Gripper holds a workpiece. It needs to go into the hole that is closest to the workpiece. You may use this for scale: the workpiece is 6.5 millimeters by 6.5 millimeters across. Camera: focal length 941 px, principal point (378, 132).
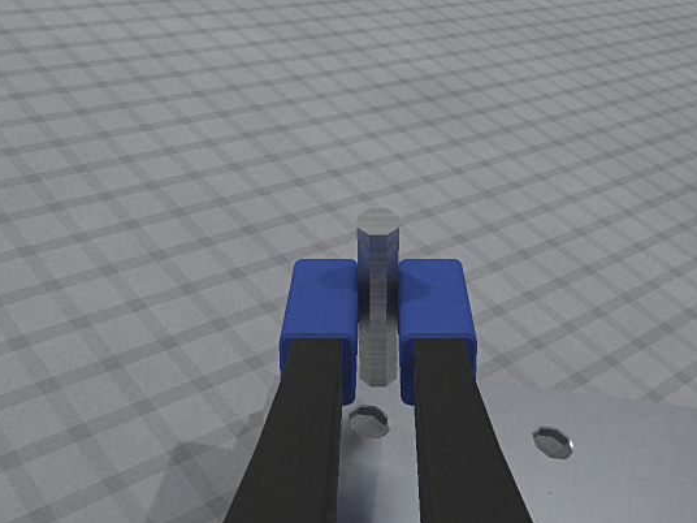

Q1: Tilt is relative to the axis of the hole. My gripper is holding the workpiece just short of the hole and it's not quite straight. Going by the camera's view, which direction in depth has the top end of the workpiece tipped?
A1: Toward the camera
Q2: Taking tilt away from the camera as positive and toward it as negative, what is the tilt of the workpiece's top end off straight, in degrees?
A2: -9°
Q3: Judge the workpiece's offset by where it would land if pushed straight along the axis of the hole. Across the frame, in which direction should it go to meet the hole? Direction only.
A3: right
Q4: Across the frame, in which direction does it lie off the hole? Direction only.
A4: left
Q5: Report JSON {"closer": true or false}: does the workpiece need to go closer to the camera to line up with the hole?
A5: {"closer": true}
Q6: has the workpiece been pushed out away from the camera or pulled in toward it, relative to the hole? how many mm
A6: pushed out away from the camera, 3.7 mm
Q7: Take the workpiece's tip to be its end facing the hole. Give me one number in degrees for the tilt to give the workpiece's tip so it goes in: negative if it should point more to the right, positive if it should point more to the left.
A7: +12°
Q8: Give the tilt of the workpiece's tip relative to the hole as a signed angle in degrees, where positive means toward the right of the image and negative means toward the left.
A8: +12°
